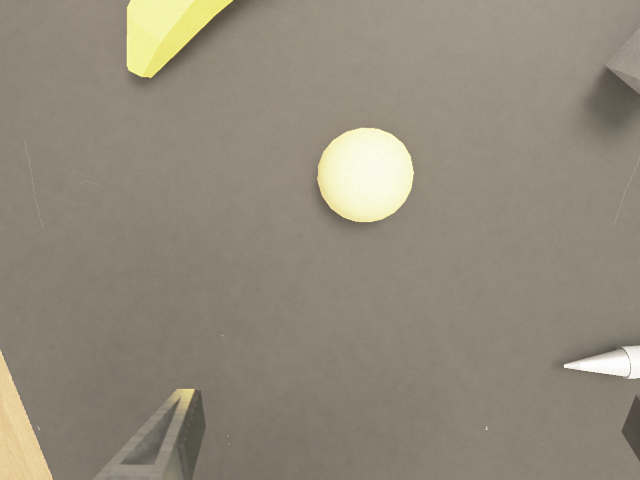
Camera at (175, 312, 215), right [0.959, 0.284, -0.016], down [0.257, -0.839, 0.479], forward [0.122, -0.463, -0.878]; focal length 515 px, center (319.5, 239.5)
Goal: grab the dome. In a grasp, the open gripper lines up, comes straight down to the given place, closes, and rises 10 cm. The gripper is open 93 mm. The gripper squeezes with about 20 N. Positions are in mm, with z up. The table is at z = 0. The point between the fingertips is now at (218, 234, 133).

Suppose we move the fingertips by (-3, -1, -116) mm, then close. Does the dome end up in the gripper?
No.

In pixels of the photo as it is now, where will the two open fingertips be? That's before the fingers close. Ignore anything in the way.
(255, 196) and (479, 197)
